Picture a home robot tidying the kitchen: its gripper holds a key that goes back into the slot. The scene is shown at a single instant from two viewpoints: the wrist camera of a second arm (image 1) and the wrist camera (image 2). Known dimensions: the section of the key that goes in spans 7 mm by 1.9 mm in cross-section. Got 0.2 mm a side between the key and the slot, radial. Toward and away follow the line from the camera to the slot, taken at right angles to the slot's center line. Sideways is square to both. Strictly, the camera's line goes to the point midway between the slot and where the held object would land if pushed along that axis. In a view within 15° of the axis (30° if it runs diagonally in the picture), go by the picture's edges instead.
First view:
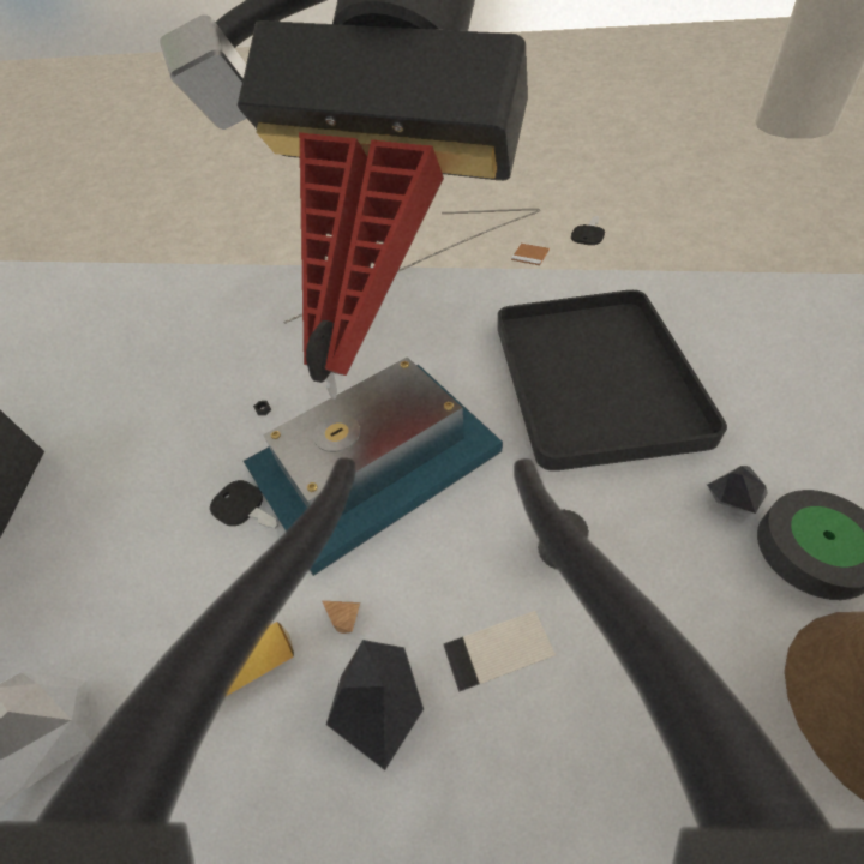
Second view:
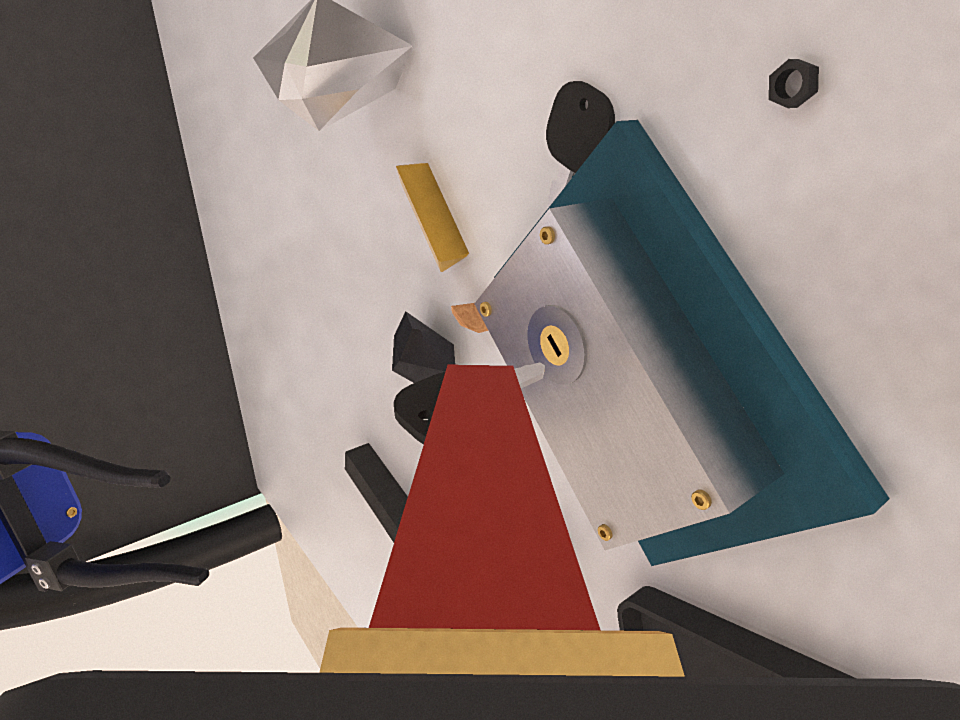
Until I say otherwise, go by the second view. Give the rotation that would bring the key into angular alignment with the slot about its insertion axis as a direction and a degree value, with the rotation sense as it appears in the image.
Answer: clockwise 37 deg
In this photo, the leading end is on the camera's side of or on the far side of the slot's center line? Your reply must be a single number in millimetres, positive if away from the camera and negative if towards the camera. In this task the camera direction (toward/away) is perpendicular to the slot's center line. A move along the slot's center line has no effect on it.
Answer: -10
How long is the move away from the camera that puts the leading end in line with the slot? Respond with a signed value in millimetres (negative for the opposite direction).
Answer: +10
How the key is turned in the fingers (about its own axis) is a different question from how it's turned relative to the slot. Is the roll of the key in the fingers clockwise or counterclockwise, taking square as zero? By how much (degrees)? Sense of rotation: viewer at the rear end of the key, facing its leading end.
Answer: 0 deg
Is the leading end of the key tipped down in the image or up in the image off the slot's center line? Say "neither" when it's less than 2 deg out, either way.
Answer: up
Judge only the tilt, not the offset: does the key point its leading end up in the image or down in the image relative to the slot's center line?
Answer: up
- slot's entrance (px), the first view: [336, 432]
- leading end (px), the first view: [334, 397]
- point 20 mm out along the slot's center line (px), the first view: [328, 407]
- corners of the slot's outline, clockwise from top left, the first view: [329, 434], [341, 427], [343, 430], [331, 436]
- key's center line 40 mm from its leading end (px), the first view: [320, 338]
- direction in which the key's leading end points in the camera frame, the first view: [0.02, 0.65, 0.76]
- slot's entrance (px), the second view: [554, 345]
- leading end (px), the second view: [542, 366]
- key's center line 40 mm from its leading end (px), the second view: [427, 419]
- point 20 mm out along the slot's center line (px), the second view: [505, 362]
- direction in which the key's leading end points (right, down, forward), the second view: [0.78, -0.32, 0.54]
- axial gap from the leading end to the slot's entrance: 15 mm
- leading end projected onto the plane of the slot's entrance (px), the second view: [580, 352]
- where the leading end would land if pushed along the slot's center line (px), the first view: [340, 416]
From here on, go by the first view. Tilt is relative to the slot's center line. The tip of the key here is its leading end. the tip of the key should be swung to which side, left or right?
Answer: right
